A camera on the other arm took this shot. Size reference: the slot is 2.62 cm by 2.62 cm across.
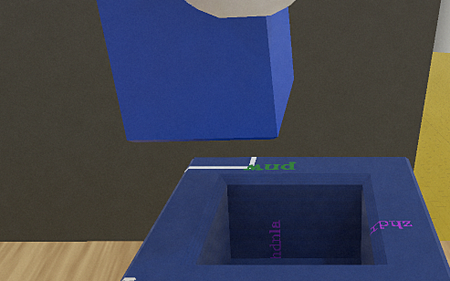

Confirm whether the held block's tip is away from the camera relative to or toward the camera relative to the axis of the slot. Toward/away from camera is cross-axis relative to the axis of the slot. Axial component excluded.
Away

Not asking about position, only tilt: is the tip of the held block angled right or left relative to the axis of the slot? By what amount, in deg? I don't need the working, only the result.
Right, 4°

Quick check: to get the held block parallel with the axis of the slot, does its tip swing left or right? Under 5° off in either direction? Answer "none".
none

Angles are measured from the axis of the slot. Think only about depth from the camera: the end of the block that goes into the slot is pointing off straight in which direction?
Away from the camera

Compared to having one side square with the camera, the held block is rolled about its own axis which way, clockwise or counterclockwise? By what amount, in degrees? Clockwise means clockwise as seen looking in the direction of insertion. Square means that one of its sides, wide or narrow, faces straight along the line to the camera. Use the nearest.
Clockwise, 17°

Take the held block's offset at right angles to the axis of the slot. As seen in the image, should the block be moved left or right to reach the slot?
Right

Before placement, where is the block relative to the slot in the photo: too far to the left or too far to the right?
It's too far to the left.

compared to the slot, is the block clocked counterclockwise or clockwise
clockwise

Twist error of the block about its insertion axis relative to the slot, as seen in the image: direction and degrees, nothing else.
clockwise 3°
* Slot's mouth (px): (290, 211)
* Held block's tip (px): (220, 110)
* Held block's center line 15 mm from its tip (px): (207, 20)
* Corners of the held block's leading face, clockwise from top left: (178, 87), (289, 84), (273, 139), (135, 142)
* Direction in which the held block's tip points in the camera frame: [0.05, 0.93, 0.37]
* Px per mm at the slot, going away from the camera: 3.0

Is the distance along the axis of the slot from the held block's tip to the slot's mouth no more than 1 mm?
No
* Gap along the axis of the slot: 17.7 mm
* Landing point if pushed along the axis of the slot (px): (225, 208)
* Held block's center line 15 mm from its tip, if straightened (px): (215, 18)
